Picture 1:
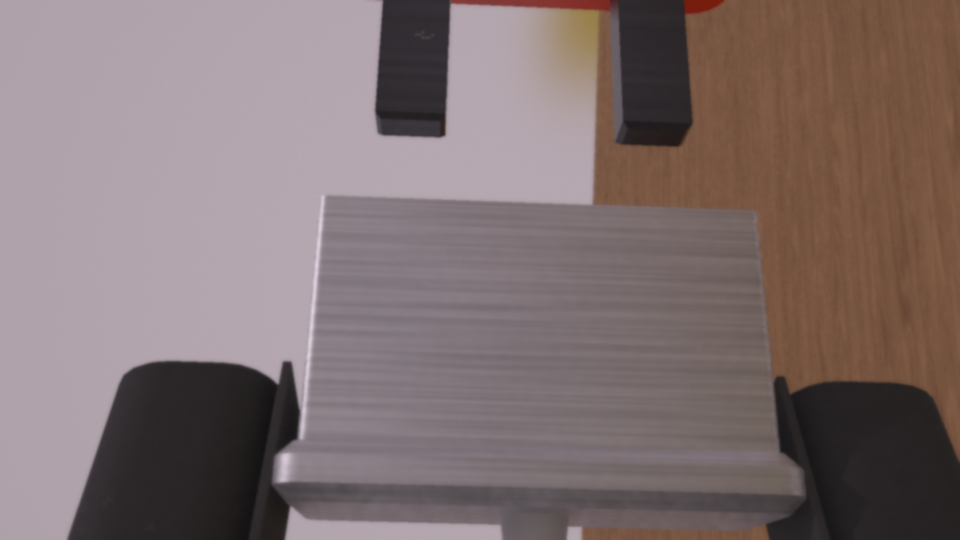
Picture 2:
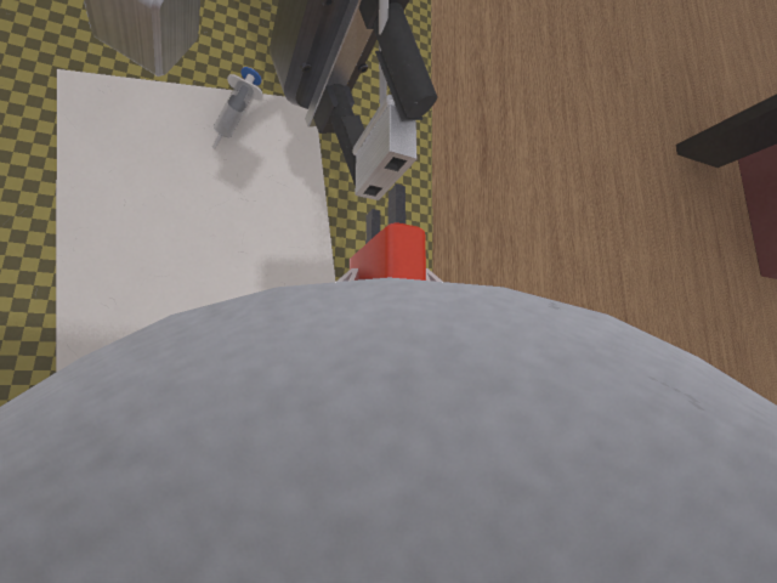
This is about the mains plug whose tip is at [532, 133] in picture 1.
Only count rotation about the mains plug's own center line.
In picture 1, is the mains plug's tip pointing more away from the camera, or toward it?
toward
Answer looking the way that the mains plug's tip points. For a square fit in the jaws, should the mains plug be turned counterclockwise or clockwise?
counterclockwise
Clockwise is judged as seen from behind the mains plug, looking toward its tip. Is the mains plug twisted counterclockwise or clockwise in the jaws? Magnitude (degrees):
clockwise, 25 degrees
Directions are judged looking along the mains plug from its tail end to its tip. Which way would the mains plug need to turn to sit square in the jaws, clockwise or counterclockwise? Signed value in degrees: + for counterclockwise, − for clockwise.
25
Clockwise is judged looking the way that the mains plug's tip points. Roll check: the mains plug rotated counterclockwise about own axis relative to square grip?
no
